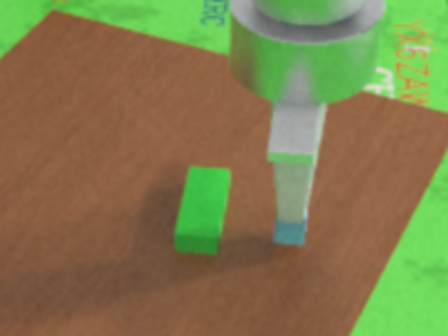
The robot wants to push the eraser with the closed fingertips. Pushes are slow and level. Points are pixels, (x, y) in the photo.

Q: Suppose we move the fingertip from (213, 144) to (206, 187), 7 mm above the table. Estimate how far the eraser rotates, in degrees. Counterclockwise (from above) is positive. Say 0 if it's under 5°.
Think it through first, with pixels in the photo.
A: In the photo, it goes mostly down.
The center of mass is at (203, 209).
The push's line passes through the center of mass.
Pushing down, through the center of mass, slides it with almost no turn.
Answer: 0
